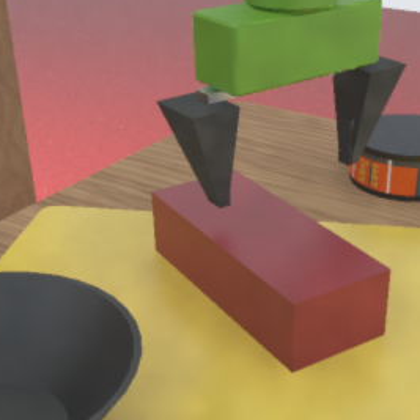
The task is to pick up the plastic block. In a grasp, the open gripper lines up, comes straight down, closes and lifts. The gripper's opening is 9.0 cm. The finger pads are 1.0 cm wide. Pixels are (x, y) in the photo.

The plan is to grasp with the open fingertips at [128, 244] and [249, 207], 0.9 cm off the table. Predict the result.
It's held firmly, and lifts cleanly.
